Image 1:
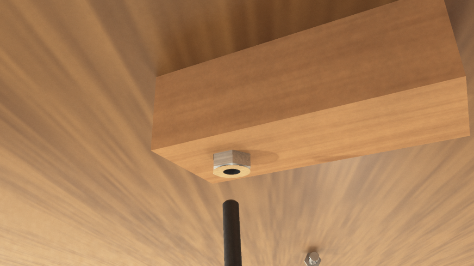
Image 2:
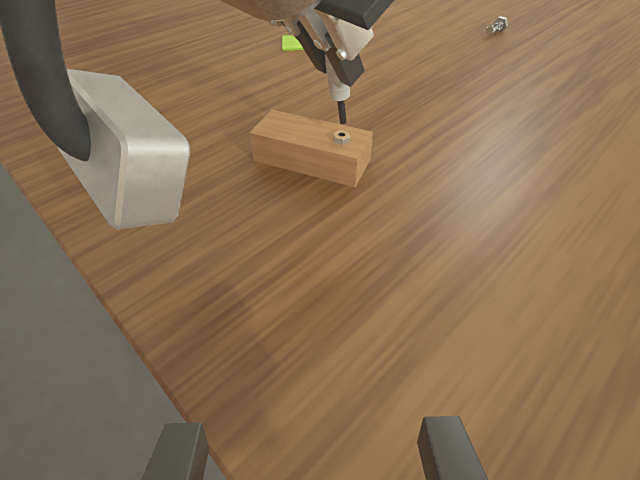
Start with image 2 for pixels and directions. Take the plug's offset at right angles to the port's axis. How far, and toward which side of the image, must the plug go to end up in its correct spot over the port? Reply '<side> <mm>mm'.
left 0.6mm
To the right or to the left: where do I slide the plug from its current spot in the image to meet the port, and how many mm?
To the left, 0.6 mm
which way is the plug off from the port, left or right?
right
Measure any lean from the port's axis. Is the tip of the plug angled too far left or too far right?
Too far right
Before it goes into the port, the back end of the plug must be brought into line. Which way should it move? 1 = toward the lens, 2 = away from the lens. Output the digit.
2
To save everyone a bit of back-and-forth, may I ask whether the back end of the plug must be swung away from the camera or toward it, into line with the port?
Away
